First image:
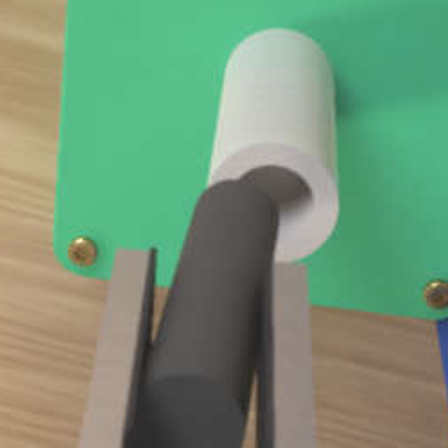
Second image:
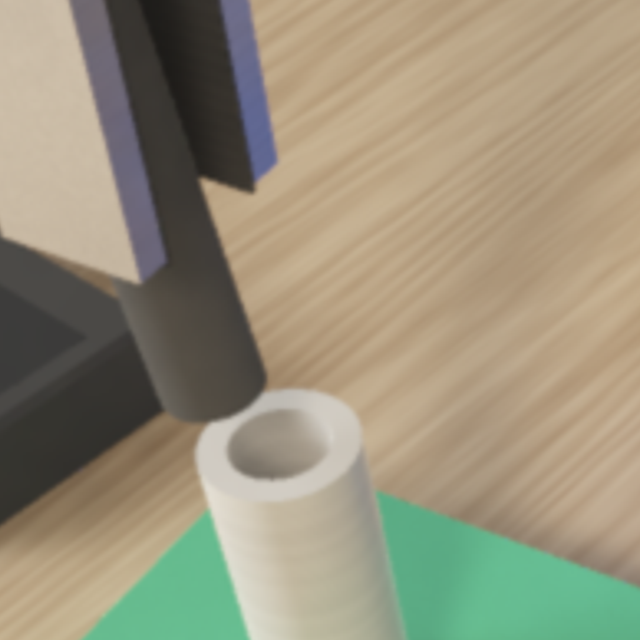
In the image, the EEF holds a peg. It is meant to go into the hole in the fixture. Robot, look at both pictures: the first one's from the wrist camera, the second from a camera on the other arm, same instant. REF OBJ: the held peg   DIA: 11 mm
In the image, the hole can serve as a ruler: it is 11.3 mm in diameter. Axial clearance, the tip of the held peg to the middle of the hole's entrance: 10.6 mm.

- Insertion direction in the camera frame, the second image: [0.02, 0.66, 0.75]
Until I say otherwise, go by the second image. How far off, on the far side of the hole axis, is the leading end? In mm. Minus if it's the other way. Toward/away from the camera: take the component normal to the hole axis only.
-1.3
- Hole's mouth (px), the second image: (279, 444)
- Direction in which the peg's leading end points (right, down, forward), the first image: [0.17, -0.24, 0.96]
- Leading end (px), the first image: (236, 219)
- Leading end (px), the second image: (214, 386)
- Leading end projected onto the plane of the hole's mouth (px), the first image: (240, 183)
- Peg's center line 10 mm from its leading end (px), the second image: (185, 310)
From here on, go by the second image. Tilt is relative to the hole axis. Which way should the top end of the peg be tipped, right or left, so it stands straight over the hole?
It should be tipped right.
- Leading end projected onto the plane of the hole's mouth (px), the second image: (235, 462)
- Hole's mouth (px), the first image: (271, 203)
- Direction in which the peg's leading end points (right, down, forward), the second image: [0.08, 0.64, 0.76]
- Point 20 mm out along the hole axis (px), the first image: (267, 276)
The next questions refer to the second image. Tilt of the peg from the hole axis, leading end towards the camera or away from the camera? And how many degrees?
0 degrees
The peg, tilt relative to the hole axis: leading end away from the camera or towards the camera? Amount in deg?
0 degrees
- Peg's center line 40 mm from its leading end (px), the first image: (198, 381)
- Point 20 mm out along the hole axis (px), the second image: (240, 295)
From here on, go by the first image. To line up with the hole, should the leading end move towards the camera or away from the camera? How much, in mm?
Away, 2.5 mm
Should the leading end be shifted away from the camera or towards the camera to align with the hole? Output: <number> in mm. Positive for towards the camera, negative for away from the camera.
-2.5
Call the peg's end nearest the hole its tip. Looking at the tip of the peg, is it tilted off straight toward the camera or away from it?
Away
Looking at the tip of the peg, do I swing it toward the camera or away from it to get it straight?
Toward
